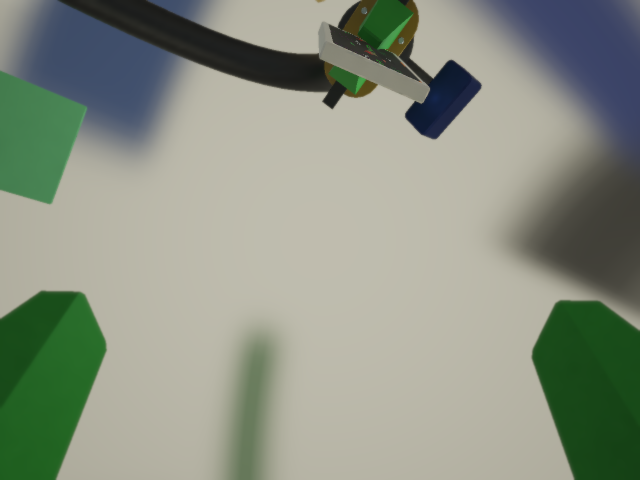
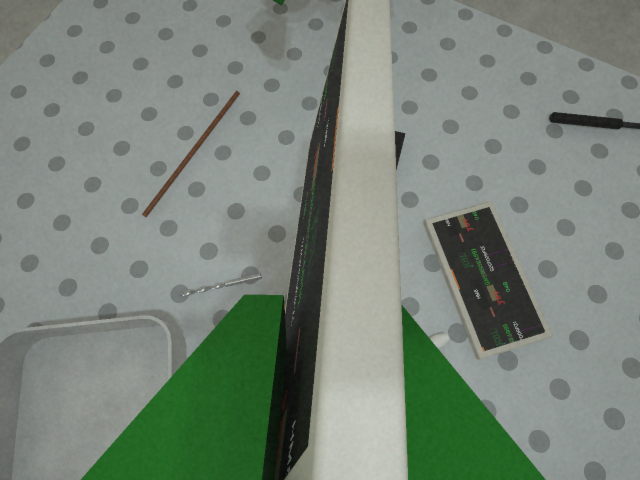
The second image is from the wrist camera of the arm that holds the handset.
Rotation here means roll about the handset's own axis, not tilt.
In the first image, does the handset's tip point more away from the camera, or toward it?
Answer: toward

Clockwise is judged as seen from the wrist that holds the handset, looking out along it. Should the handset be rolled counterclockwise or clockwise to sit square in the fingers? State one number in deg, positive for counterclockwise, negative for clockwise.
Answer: 12
